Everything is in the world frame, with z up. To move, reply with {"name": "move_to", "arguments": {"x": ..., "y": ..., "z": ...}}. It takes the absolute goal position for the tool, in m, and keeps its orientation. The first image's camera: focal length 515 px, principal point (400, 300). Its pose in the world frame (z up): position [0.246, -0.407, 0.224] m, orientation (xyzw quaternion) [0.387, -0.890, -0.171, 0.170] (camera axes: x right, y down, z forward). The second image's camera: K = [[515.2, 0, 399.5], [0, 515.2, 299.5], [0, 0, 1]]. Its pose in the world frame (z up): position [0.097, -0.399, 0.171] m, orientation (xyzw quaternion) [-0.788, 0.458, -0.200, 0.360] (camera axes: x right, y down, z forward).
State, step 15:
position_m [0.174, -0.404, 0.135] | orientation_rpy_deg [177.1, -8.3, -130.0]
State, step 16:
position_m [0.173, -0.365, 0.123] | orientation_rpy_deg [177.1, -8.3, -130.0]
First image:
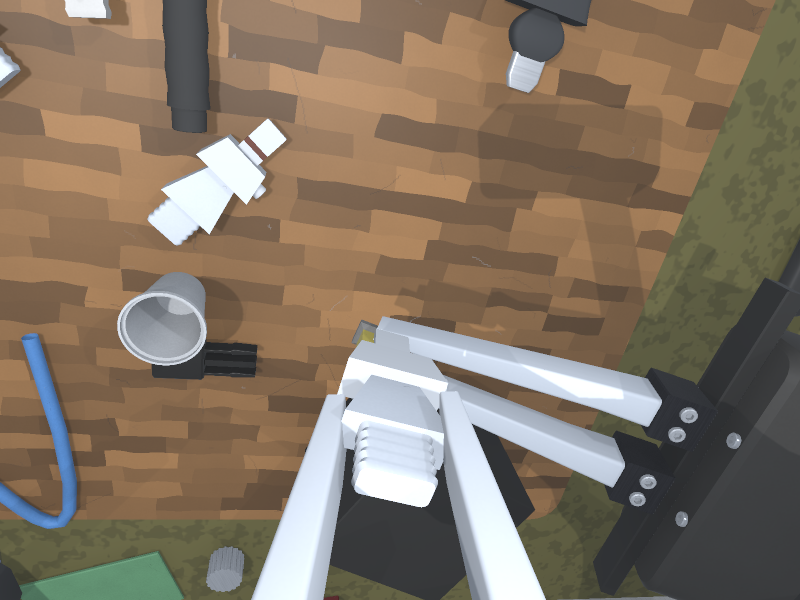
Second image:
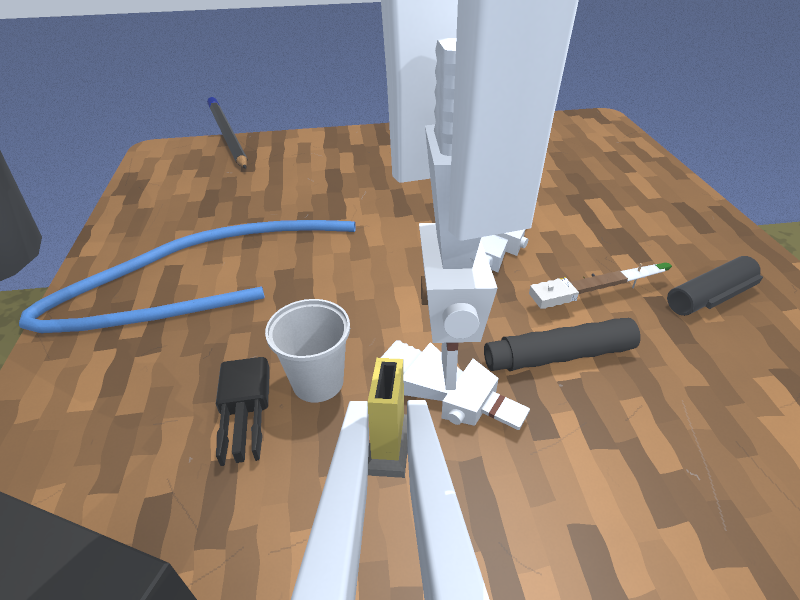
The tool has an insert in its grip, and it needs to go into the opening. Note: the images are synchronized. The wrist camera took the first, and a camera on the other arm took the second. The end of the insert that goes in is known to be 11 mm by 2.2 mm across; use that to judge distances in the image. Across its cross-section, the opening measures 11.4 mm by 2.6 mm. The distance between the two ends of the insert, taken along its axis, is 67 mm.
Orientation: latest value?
[177.1, -8.3, -130.0]
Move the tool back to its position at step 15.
{"name": "move_to", "arguments": {"x": 0.174, "y": -0.404, "z": 0.135}}
